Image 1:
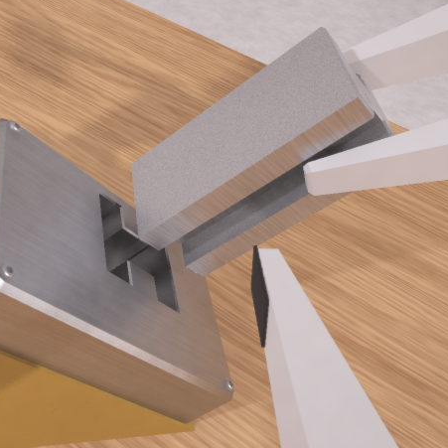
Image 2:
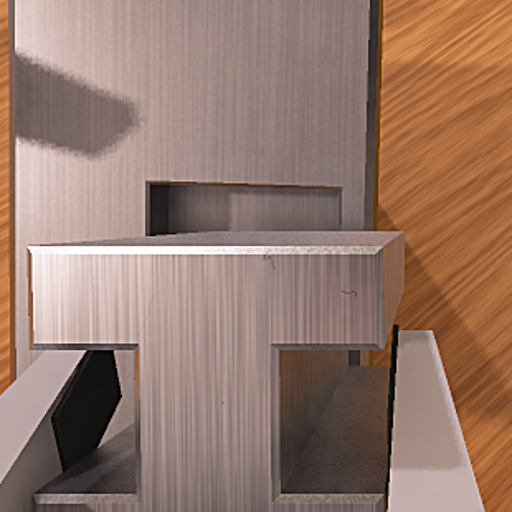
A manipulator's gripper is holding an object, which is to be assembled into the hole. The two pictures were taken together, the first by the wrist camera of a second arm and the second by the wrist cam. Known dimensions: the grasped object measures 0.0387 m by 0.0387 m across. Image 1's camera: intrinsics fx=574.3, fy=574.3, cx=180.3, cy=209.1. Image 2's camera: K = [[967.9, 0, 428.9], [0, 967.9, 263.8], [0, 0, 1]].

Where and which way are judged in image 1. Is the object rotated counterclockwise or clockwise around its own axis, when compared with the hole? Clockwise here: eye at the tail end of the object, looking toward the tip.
Counterclockwise
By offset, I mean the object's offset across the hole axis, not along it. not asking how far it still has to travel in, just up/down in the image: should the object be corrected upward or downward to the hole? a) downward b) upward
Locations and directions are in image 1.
a
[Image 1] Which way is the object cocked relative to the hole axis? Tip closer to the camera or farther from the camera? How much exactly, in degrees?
4° farther
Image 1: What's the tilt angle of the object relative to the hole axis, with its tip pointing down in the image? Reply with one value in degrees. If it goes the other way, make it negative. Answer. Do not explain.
-2
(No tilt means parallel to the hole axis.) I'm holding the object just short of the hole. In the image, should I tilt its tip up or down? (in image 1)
Down
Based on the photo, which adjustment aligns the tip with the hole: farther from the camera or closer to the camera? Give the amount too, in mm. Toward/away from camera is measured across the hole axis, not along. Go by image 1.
16.2 mm closer
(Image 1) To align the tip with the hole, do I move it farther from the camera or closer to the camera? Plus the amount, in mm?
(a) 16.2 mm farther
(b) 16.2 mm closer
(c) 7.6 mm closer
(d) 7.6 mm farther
b
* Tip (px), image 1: (165,221)
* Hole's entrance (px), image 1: (139,251)
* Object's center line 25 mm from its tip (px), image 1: (213,190)
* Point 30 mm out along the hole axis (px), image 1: (199,210)
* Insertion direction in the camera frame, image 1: [-0.77, 0.53, 0.35]
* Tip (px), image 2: (309,326)
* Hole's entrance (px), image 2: (243,280)
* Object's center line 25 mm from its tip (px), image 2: (292,342)
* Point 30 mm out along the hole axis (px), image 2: (223,297)
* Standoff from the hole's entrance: 9.6 mm
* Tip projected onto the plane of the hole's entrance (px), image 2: (311,319)
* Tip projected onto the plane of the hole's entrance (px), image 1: (147,233)
